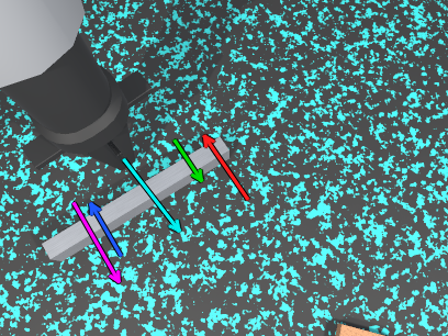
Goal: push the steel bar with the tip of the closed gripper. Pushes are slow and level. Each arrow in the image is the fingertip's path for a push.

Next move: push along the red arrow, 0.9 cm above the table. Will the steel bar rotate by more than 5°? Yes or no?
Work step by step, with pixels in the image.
The push goes from (247, 198) to (204, 136).
In the image, it goes mostly up.
The center of mass is at (141, 198).
The push's line passes right of the center of mass.
Pushing up, right of the center of mass, turns it counterclockwise.
Answer: Yes
